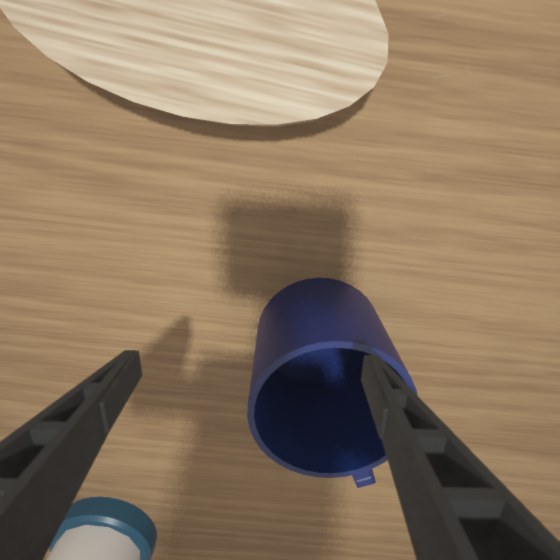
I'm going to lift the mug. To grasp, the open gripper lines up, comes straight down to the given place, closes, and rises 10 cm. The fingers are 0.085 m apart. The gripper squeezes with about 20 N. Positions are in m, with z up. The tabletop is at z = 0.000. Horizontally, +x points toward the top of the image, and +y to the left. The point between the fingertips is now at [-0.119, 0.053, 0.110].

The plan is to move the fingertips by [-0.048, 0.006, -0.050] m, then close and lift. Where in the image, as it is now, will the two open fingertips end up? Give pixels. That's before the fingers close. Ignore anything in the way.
[174, 384] and [326, 387]

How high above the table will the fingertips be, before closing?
0.061 m

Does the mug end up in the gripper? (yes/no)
yes

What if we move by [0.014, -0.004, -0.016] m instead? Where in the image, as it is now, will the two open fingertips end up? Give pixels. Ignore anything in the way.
[159, 310] and [366, 314]

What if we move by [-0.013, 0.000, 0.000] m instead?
[145, 389] and [359, 394]

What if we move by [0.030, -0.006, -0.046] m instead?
[180, 252] and [360, 256]

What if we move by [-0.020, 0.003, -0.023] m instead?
[158, 370] and [341, 374]
